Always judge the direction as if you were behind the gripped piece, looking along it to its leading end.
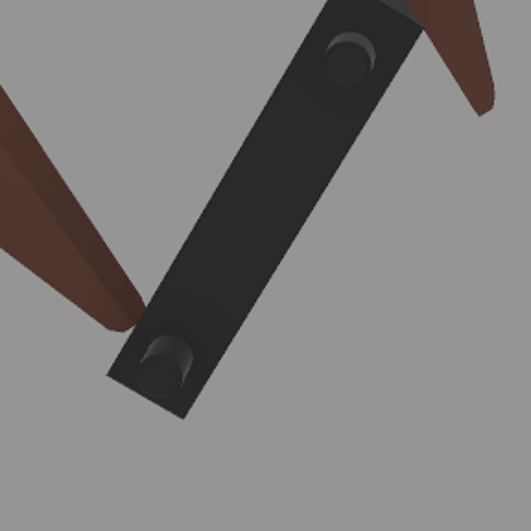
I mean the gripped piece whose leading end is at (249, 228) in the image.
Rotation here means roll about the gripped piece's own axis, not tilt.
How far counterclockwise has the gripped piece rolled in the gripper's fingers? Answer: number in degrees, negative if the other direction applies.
-27
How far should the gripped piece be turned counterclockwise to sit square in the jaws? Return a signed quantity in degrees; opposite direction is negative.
+27
